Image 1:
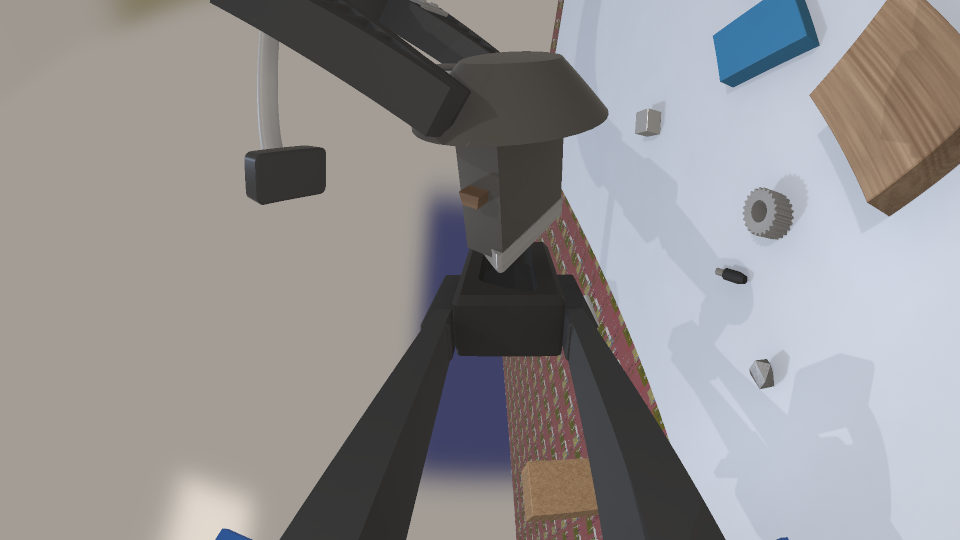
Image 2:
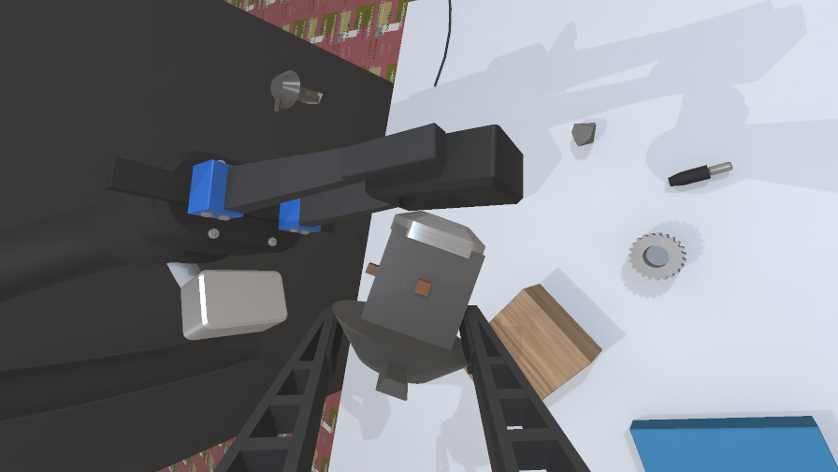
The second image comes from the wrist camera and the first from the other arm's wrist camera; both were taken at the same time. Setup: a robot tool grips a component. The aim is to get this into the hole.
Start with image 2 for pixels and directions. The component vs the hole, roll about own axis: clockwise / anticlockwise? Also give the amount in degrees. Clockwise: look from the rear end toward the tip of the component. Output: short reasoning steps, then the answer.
Across its tip, its midline runs from (421, 210) to (470, 227)
Matched to the hole, that would run from (425, 212) to (468, 226)
So it's rolled about 34° clockwise
Answer: Clockwise, 34°
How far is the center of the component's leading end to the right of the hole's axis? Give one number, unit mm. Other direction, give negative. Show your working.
Tip at (445, 219), hole at (440, 200)
Gap along the axis ≈ 6.4 mm
Pushed straight in, it lands at (446, 202)
Its miss has a component of 5.9 px to the right
Scale that way ≈ 2.69 px/mm
Offset = 5.9 / 2.69 = 2.2 mm
Answer: 2.2
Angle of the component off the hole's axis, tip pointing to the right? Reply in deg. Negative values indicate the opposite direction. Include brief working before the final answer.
Tip at (445, 219)
50 mm back along its center line: (400, 344)
If it were straight, that would be at (439, 358)
The difference has a component of 40.4 px to the left
At about 2.74 px/mm, that's 40.4 / 2.74 = 14.7 mm
Its rear end leans asin(14.7 / 50) = 17° that way, so its tip points to the right
Answer: 17
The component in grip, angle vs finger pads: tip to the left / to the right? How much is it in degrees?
Right, 20°
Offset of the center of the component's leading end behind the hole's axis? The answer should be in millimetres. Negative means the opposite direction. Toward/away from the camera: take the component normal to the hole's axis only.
2.9
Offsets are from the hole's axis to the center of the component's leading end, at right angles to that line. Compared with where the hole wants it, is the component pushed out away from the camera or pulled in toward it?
Pushed out
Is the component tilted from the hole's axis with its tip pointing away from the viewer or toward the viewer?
Toward
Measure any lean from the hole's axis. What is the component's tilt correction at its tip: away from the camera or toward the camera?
The tip needs 8° away from the camera.
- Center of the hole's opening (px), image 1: (507, 264)
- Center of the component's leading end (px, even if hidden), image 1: (518, 244)
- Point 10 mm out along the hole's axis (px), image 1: (507, 234)
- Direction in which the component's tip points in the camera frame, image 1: [0.08, 0.76, 0.65]
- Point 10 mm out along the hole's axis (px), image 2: (439, 227)
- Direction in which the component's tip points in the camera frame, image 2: [0.34, -0.94, -0.02]
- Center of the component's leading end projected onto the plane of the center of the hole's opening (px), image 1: (518, 263)
